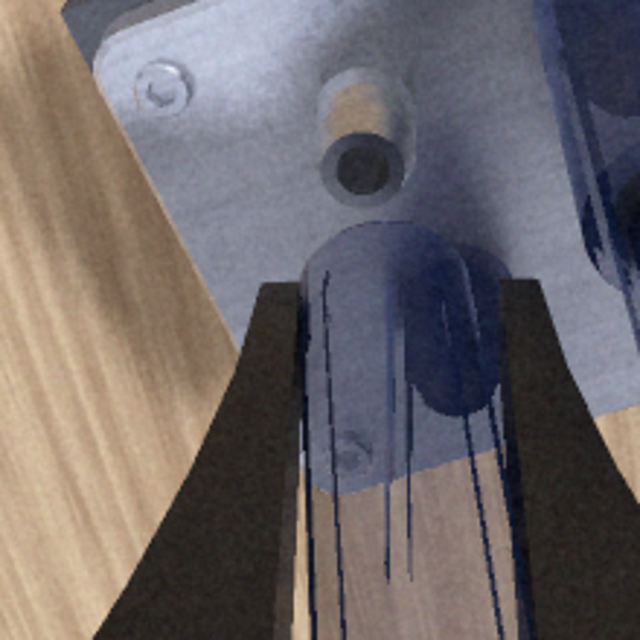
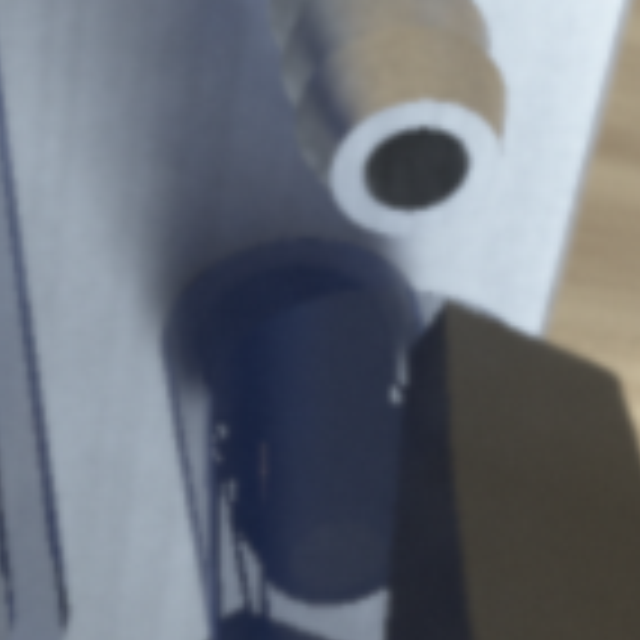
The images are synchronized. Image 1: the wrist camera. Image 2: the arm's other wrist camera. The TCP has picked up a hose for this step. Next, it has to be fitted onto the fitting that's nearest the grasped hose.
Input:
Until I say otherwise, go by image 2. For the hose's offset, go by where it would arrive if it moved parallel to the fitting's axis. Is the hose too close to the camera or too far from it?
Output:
Too close
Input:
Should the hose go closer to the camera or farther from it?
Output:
Farther
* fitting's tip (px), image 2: [416, 169]
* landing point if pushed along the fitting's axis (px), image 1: [384, 207]
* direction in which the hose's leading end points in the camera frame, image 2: [-0.06, -0.75, 0.66]
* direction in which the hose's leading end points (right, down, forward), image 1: [-0.08, -0.62, 0.78]
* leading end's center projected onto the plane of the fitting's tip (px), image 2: [324, 176]
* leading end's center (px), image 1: [383, 290]
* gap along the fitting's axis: 12.8 mm
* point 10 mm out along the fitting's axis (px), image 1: [361, 232]
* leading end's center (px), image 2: [379, 409]
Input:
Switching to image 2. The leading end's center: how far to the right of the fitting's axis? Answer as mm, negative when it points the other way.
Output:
-3.4
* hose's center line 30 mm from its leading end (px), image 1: [419, 606]
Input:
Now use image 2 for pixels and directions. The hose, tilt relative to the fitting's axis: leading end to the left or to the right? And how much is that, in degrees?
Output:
right, 6.5°
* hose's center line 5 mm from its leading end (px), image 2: [387, 514]
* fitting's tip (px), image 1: [362, 170]
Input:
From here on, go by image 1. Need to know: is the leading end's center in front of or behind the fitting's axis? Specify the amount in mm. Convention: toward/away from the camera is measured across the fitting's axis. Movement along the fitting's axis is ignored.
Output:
behind, 3.1 mm
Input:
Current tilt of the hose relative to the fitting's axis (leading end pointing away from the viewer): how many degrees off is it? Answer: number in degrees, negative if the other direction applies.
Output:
-5.2
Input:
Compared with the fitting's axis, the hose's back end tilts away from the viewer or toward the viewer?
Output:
away
